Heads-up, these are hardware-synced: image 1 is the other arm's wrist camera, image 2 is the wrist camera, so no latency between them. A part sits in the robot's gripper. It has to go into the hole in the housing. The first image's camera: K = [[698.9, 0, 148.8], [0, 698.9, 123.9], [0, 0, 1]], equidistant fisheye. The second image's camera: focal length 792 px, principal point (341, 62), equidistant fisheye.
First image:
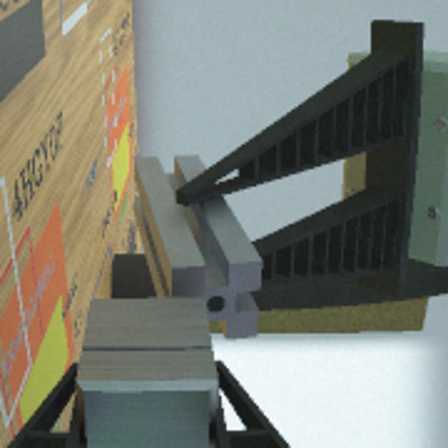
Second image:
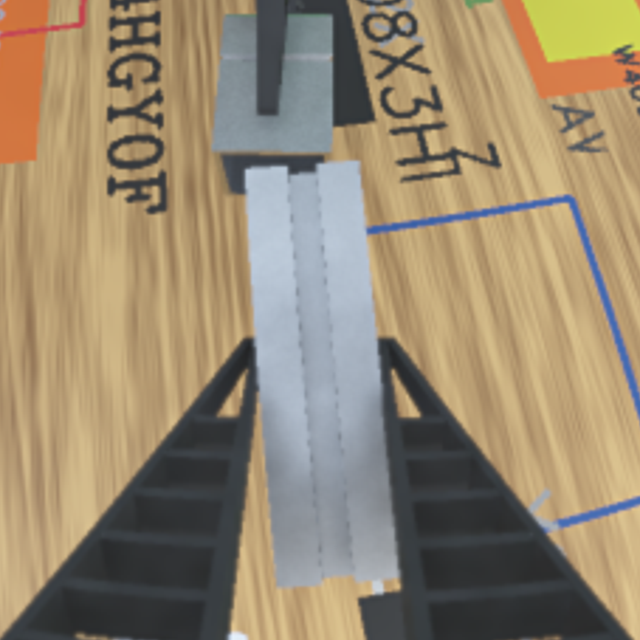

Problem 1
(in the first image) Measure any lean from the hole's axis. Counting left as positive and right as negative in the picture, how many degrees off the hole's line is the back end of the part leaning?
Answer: 6.9°
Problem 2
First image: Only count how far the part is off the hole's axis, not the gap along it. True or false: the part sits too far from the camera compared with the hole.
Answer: False
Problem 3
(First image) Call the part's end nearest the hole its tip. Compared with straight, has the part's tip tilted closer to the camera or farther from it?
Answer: Farther from the camera.
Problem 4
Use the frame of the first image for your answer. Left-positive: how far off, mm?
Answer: -16 mm
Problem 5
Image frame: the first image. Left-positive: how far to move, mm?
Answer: 16 mm
